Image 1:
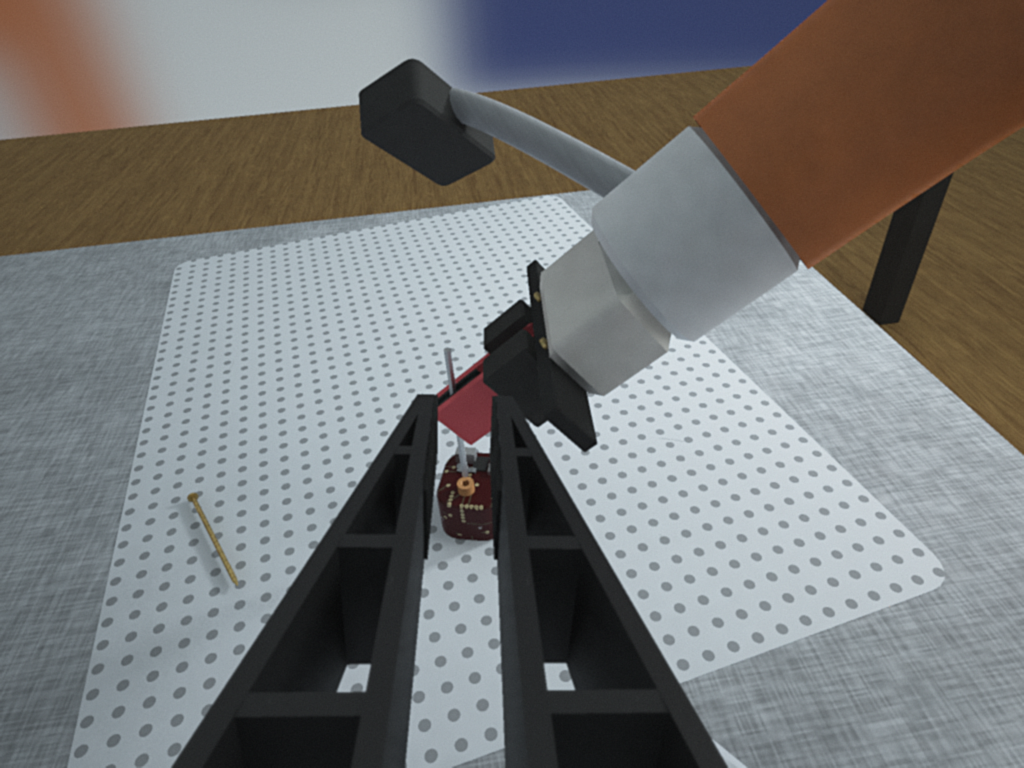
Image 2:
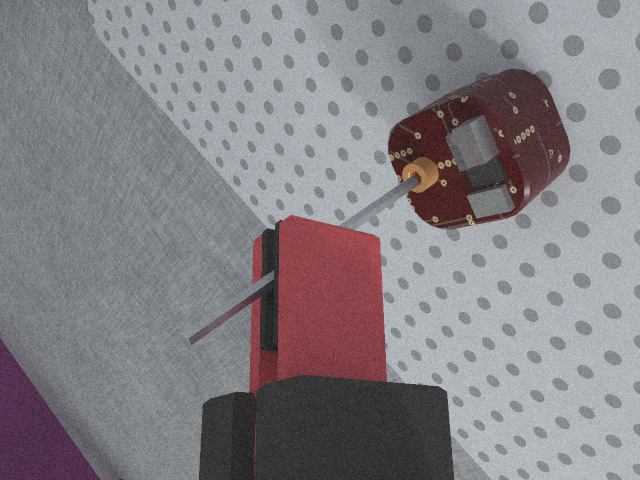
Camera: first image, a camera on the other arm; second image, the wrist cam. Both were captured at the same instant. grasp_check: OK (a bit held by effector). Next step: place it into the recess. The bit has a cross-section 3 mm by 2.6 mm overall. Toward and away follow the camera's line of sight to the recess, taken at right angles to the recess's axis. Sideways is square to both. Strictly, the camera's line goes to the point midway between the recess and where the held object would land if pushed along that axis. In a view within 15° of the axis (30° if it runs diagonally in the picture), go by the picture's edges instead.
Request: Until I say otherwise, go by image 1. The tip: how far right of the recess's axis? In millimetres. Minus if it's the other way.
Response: +0.5
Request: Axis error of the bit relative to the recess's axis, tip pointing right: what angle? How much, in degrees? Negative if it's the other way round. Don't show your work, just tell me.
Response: 0
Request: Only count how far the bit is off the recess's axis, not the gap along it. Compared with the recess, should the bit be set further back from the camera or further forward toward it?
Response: Further forward
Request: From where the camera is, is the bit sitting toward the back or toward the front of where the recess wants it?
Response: back
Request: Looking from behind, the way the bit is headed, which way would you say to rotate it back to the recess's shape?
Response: Clockwise.
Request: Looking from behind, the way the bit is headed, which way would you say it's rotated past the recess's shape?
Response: Counterclockwise.
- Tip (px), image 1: [465, 475]
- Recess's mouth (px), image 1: [465, 482]
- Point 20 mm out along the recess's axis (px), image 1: [460, 450]
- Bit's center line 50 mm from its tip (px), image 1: [452, 387]
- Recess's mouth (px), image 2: [414, 178]
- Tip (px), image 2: [413, 181]
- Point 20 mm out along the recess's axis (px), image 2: [363, 213]
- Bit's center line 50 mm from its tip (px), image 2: [262, 286]
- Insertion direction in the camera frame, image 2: [0.65, -0.45, 0.61]
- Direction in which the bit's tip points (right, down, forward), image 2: [0.65, -0.45, 0.61]
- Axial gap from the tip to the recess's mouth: 2.9 mm
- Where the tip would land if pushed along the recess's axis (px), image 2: [420, 176]
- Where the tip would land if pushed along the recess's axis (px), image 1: [466, 480]
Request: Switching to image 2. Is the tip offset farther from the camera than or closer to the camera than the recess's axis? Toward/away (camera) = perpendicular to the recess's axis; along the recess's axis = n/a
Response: Closer
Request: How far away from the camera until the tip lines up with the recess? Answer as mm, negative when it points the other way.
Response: +1.7
